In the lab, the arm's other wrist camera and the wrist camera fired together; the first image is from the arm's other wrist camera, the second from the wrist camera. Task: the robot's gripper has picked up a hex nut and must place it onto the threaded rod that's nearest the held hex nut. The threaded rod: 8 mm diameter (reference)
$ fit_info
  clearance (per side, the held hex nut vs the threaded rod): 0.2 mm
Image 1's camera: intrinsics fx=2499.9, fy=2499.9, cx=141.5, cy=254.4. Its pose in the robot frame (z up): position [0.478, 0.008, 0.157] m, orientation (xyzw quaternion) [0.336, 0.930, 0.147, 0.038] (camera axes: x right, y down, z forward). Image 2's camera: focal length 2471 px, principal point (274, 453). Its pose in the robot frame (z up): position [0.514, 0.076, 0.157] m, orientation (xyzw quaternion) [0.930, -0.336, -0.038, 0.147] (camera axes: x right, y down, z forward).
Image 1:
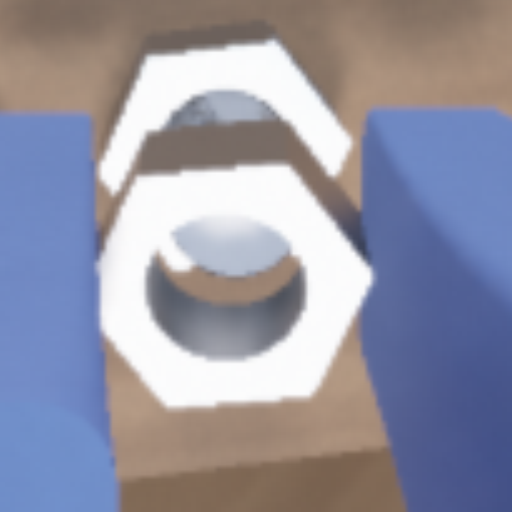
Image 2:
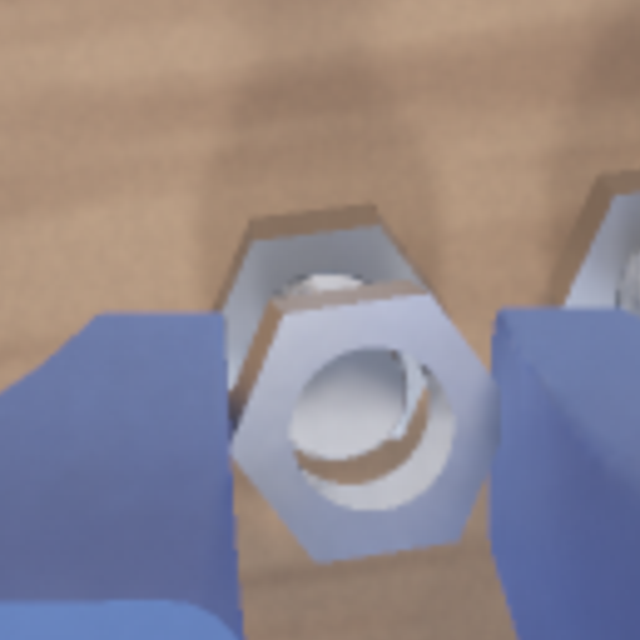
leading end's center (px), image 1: (229, 233)
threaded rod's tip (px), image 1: (236, 211)
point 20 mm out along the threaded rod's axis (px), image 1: (264, 333)
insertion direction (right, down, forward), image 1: [-0.03, -0.30, 0.95]
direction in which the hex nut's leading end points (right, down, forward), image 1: [0.06, -0.41, 0.91]
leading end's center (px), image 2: (352, 407)
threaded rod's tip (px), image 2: (338, 393)
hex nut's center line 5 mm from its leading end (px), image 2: (366, 423)
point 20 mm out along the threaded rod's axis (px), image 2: (360, 512)
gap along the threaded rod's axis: 3.4 mm
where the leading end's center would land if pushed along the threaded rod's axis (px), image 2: (349, 389)
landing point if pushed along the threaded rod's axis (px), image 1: (225, 215)

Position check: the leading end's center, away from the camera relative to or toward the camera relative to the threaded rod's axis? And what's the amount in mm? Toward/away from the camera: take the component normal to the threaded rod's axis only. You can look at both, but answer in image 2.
0.1 mm toward

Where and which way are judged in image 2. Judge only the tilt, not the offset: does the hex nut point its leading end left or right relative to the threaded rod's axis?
left

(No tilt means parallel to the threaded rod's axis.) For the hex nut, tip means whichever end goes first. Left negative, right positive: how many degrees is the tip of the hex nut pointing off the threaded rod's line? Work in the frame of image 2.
-6.4°

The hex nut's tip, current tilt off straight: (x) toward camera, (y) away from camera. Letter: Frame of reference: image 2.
y

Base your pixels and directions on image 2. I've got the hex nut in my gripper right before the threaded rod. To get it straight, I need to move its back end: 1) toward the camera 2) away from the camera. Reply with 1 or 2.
2
